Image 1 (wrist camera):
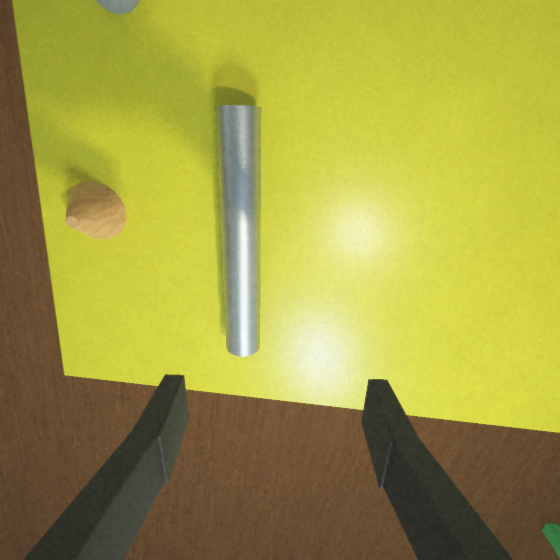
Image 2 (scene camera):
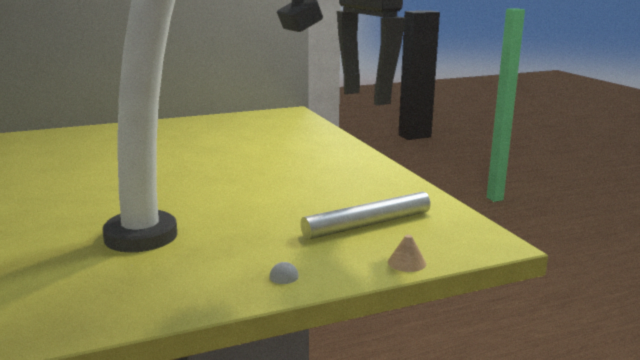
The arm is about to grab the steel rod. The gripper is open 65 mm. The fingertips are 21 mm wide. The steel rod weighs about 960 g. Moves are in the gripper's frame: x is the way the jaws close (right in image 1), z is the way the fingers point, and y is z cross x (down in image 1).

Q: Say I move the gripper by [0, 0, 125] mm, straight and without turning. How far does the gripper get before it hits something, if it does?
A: All the way
